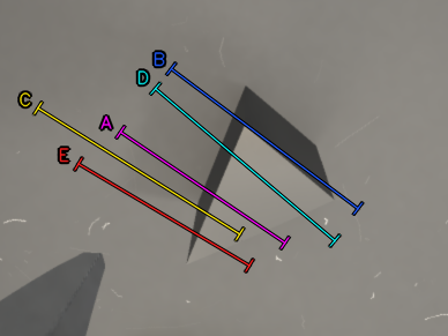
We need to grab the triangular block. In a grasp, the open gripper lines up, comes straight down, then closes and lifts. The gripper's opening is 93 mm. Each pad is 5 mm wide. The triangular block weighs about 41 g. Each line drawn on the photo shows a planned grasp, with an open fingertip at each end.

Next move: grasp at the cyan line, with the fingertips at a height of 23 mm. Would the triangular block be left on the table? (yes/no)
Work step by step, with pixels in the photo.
Open fingertips: [155, 88] and [334, 240]
Way in: clear.
The fingers overlap it by 19 mm from their tips.
Width at the pads: 30 mm
Once gripped, the pads press on it about 20° from head-on.
Weight: about 41 g
Center of mass: [252, 171], 1 mm horizontally from the middle of where it's gripped
The pads can hold that.
Answer: no
